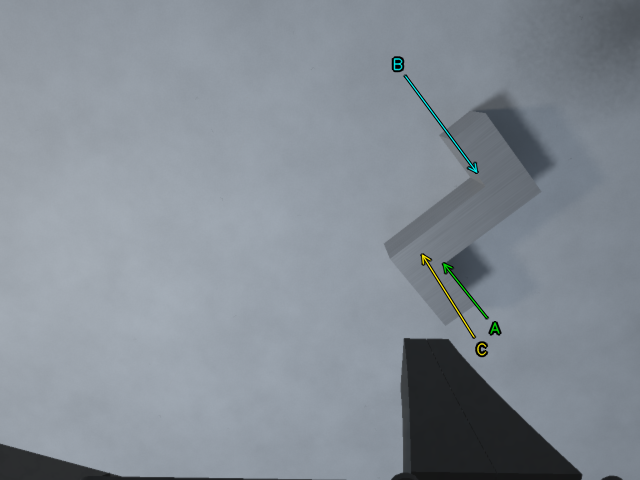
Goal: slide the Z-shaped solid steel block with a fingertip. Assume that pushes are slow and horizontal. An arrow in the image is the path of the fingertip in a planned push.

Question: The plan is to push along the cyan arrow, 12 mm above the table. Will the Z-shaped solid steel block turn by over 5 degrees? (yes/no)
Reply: yes
